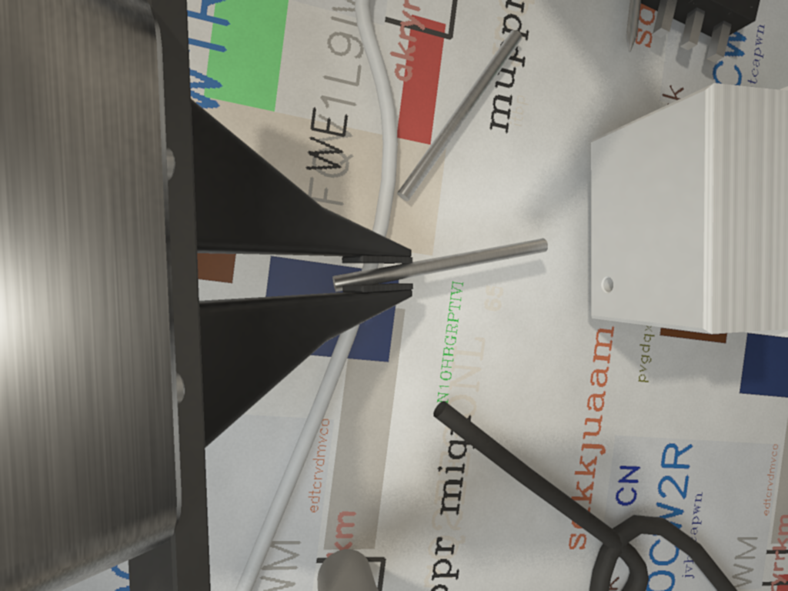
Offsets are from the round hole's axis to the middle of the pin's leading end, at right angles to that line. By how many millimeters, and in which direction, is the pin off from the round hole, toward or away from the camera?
2.1 mm away from the camera
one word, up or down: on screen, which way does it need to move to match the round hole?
down
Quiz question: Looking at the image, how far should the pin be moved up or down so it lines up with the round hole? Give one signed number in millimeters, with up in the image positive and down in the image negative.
-12.7 mm
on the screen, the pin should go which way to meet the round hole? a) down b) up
a
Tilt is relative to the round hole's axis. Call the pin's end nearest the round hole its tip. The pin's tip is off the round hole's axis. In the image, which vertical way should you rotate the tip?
Down
